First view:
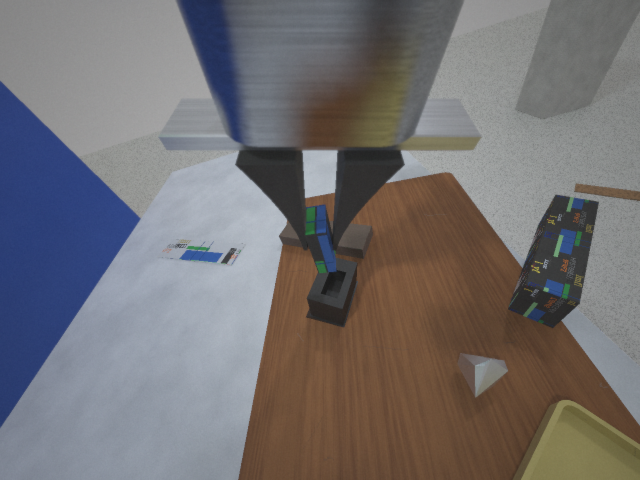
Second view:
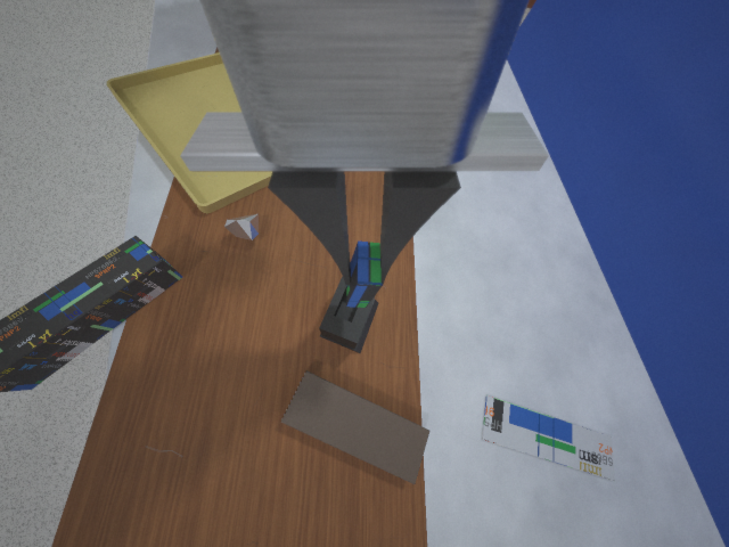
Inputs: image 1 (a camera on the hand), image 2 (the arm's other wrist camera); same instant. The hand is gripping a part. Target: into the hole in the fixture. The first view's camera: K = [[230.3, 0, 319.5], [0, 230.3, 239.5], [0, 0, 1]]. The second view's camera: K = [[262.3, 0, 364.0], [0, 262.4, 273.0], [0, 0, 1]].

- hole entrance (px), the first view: (333, 282)
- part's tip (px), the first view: (327, 258)
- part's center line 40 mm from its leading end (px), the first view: (315, 220)
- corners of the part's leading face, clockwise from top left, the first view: (318, 246), (334, 244), (336, 271), (318, 273)
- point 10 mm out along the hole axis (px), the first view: (333, 276)
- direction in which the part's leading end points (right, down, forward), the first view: [0.20, 0.65, 0.74]
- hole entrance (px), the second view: (349, 303)
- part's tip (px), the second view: (356, 289)
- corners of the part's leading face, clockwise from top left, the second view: (347, 271), (365, 272), (366, 307), (346, 306)
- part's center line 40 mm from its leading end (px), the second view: (369, 263)
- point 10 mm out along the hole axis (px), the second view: (349, 299)
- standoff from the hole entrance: 34.2 mm
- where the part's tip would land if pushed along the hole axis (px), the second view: (353, 303)
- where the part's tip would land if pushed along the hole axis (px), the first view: (329, 282)

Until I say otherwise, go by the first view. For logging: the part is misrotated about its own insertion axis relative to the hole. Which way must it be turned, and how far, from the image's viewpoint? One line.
clockwise 21 degrees

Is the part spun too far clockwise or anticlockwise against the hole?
anticlockwise

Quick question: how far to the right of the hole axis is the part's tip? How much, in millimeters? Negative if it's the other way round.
-3.4

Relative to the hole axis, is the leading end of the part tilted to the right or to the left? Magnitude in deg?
right, 6 degrees

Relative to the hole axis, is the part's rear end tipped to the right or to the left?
left
